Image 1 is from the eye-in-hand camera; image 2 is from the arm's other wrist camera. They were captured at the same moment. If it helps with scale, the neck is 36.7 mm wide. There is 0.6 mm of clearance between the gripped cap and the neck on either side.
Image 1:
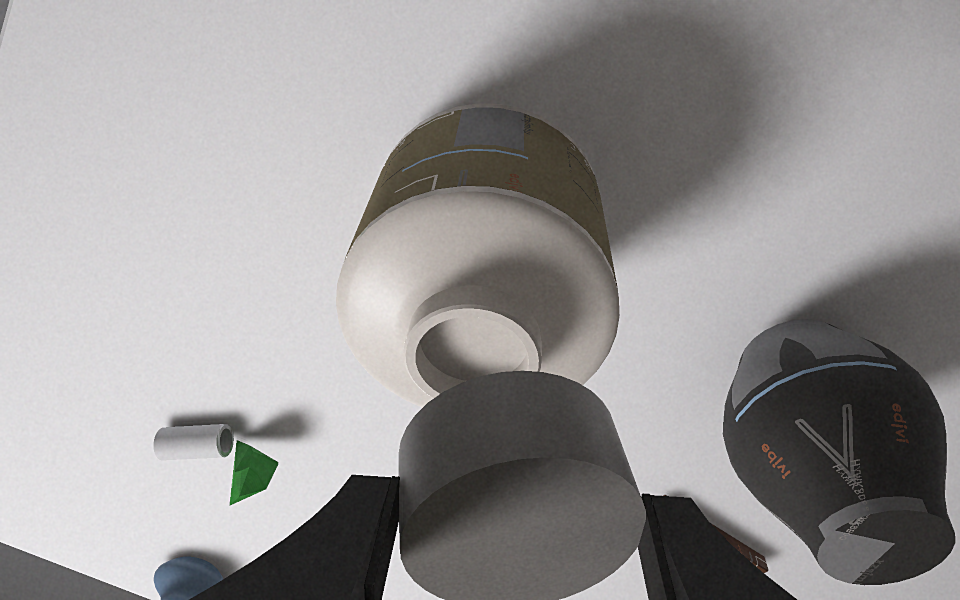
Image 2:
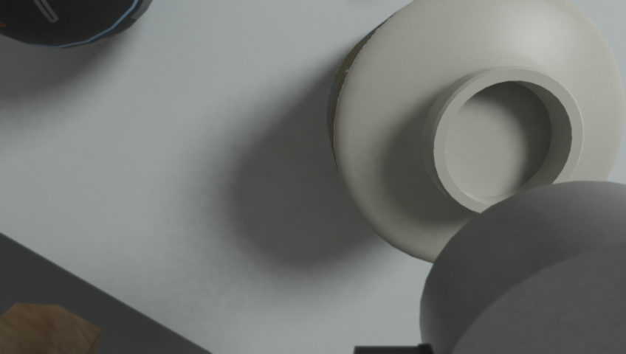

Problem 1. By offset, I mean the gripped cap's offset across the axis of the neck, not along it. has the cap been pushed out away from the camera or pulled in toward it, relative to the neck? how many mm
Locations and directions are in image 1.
pulled in toward the camera, 18 mm
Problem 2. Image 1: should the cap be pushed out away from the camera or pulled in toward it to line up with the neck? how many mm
pushed out away from the camera, 18 mm
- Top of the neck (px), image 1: x=471, y=361
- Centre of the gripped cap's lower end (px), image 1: x=507, y=451
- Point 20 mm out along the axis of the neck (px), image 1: x=466, y=417
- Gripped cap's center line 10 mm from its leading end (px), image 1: x=515, y=493
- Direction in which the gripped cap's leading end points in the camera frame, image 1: [-0.11, -0.58, 0.80]
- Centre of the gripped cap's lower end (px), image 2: x=569, y=322
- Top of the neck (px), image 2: x=508, y=145
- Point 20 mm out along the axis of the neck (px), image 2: x=555, y=162
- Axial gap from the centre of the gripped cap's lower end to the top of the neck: 45 mm
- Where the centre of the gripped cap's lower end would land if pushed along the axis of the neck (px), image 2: x=460, y=217
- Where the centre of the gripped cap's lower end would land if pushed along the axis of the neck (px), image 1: x=512, y=309
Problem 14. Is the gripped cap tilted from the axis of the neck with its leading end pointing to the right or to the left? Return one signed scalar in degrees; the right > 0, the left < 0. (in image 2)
10
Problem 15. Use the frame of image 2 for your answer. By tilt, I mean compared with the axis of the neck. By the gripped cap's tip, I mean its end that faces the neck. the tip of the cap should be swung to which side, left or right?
left
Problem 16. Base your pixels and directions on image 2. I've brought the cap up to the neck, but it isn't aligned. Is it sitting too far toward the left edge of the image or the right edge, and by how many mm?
The left edge, 10 mm
